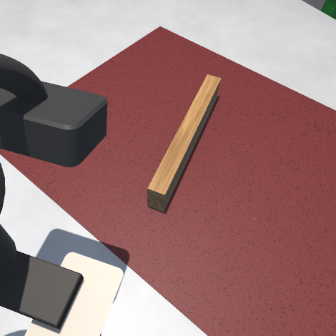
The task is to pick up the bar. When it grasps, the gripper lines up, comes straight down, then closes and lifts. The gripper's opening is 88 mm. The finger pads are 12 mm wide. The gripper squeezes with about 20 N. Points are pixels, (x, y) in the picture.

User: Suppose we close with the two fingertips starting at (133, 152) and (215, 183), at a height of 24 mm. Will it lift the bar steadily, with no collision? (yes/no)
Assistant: yes
